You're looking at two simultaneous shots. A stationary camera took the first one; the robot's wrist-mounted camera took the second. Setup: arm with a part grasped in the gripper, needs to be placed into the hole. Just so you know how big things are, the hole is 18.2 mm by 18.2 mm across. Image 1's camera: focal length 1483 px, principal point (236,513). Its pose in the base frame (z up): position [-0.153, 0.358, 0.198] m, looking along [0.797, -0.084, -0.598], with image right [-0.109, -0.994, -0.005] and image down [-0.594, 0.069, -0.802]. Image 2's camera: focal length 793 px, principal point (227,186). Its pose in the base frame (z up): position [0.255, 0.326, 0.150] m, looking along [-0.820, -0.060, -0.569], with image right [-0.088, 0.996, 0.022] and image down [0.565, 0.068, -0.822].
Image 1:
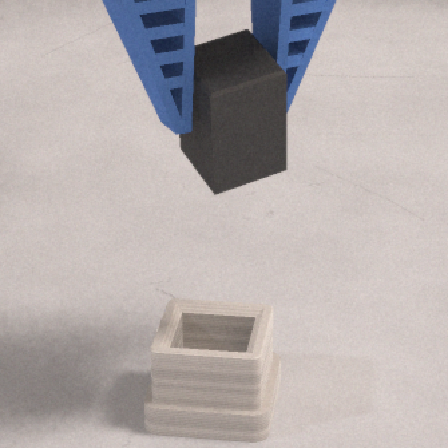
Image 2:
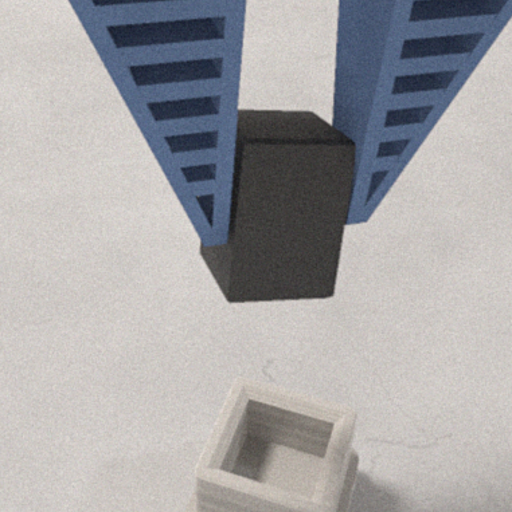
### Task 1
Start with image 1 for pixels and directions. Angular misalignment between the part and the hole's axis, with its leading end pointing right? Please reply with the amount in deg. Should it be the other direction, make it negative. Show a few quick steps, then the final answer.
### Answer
Leading end at (233,162)
20 mm back along its center line: (230,86)
If it were straight, that would be at (232,73)
The difference has a component of 2.4 px left
At about 4.7 px/mm, that's 2.4 / 4.7 = 0.5 mm
Its back end leans asin(0.5 / 20) = 1° that way, so its leading end points right
Answer: 1
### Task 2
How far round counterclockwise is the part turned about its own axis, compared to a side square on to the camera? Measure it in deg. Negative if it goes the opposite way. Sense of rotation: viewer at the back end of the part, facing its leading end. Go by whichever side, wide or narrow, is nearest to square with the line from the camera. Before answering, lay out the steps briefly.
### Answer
Across its leading end, its midline runs from (200,173) to (265,150)
Square to the camera, that would run from (196,163) to (269,160)
So it's rolled about 25° counterclockwise
Answer: 25
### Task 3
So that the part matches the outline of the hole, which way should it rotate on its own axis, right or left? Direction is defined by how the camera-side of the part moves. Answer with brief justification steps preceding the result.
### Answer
Across its leading end, its midline runs from (200,173) to (265,150)
Matched to the hole, that would run from (197,159) to (269,164)
So it's rolled about 34° right
Answer: Left
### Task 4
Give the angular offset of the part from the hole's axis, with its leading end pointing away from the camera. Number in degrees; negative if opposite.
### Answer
16
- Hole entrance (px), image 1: (213,326)
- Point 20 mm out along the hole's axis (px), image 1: (211,250)
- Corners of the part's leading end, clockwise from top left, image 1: (184,152), (249,130), (282,171), (216,194)
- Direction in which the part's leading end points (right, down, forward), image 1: [0.03, 0.61, 0.79]
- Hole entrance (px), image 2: (279,439)
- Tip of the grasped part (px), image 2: (263,277)
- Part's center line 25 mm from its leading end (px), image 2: (281,132)
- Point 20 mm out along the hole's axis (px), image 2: (285,369)
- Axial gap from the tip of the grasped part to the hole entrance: 41.3 mm
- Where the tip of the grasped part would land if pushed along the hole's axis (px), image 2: (253,437)
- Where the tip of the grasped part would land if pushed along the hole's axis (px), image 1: (234,325)
